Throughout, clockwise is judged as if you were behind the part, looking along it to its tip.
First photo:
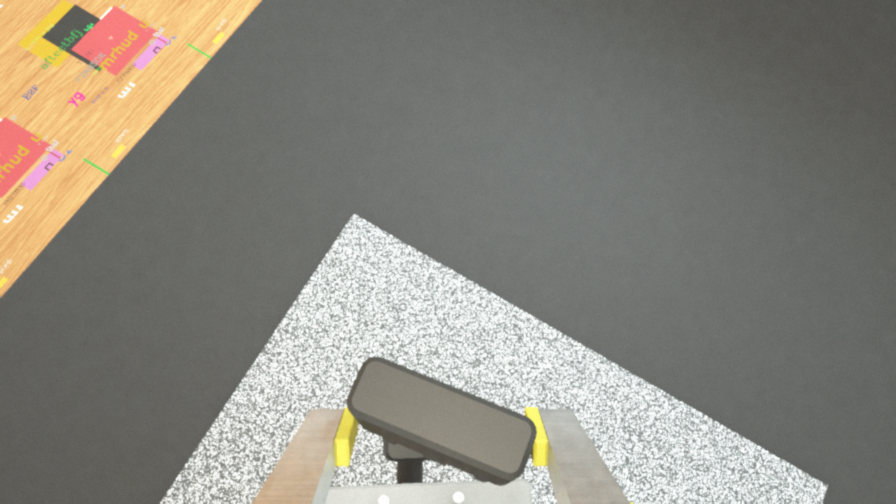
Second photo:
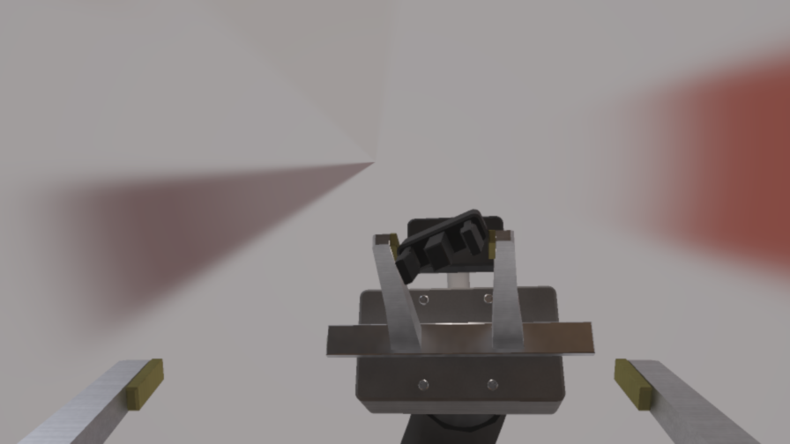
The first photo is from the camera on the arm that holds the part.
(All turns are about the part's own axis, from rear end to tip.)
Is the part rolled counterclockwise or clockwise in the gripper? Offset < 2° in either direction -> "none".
Clockwise

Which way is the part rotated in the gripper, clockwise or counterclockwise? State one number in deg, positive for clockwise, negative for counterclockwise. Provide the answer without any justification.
22.1
